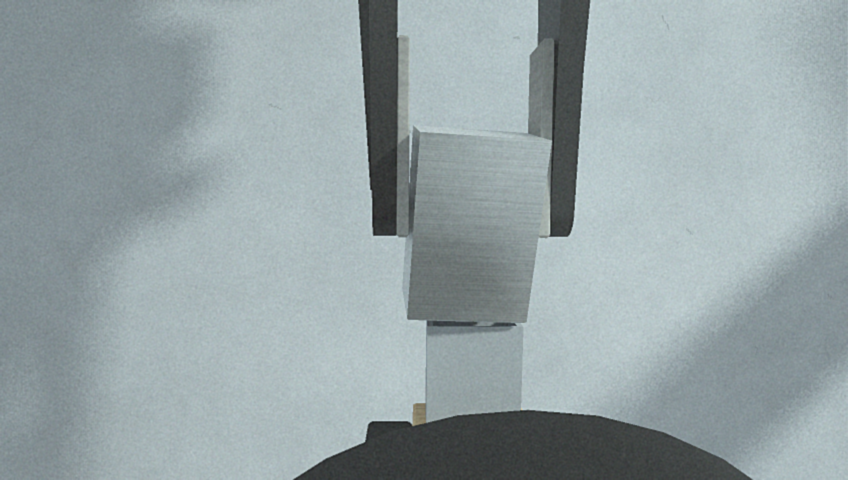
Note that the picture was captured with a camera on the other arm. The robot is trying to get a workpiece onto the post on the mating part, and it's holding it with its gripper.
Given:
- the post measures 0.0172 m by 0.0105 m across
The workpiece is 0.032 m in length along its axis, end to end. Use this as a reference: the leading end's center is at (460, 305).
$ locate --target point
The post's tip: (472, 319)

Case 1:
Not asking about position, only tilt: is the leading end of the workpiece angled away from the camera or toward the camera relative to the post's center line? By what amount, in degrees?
away, 9°
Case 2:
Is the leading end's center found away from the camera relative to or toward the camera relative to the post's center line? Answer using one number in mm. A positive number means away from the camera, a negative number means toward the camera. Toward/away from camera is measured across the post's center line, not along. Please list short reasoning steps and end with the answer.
Leading end at (460, 305), post at (472, 319)
Gap along the axis ≈ 2.8 mm
Pushed straight on, it lands at (460, 320)
Its miss has a component of 1.3 px toward the camera
Scale that way ≈ 1.39 px/mm
Offset = 1.3 / 1.39 = 0.9 mm
Final answer: -0.9
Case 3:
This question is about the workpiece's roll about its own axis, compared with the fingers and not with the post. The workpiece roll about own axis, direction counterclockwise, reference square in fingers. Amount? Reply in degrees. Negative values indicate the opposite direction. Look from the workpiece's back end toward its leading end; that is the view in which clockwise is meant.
3
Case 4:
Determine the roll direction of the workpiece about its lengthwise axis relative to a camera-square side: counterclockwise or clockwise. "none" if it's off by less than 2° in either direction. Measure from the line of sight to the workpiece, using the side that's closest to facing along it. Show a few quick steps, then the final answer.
Across its leading end, its midline runs from (404, 303) to (515, 307)
Square to the camera, that would run from (404, 299) to (517, 311)
So it's rolled about 12° counterclockwise
Final answer: counterclockwise
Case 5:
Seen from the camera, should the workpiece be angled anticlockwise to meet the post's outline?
No
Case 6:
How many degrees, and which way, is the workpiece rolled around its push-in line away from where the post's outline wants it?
5° counterclockwise.
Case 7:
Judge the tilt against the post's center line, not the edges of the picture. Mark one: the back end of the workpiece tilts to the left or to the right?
right
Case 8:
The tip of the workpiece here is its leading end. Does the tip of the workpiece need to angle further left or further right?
Further right
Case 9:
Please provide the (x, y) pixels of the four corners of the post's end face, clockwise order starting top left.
(426, 312), (512, 312), (523, 327), (427, 326)
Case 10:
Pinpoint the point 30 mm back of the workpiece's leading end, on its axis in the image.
(476, 143)
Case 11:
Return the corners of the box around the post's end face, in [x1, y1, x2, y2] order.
[426, 312, 523, 327]
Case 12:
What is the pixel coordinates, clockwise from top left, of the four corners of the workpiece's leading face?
(402, 289), (506, 292), (526, 323), (406, 320)
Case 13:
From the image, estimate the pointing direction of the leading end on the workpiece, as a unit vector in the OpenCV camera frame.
[-0.07, 0.96, 0.27]
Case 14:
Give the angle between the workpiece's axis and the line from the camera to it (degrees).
67°
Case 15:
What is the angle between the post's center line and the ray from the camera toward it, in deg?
75°
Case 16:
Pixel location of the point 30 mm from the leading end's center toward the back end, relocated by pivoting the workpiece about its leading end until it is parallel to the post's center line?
(463, 142)
